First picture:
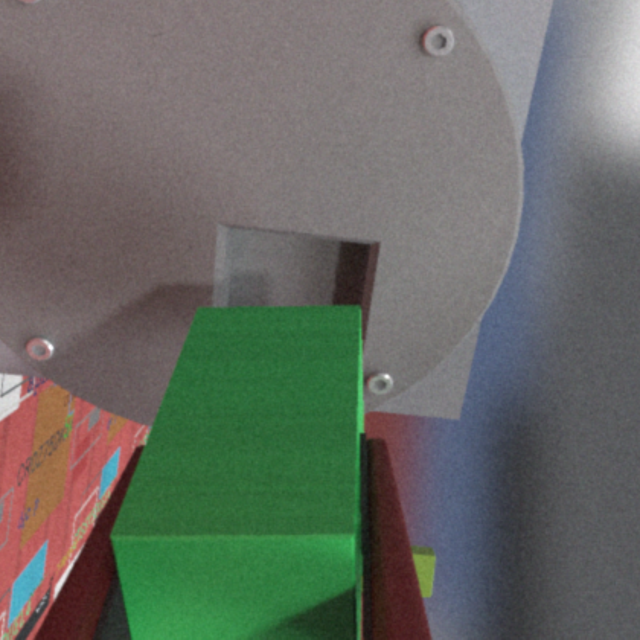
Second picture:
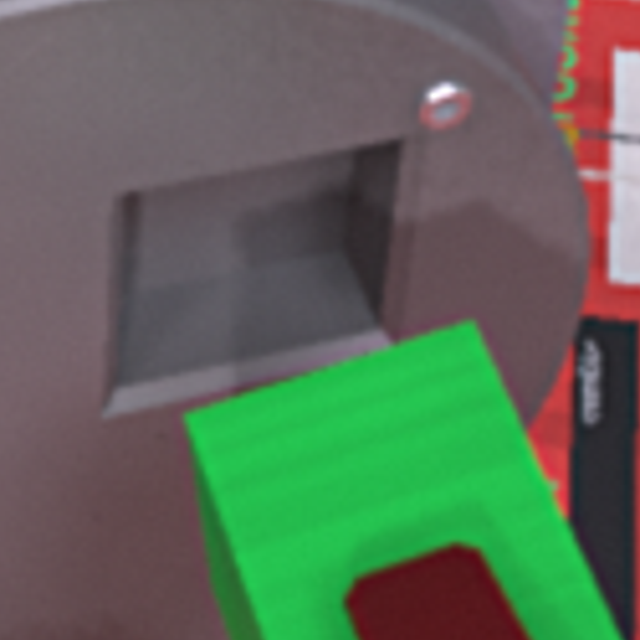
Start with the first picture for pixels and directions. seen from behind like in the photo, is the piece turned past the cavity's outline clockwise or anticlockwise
anticlockwise

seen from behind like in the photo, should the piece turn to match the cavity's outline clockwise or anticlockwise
clockwise
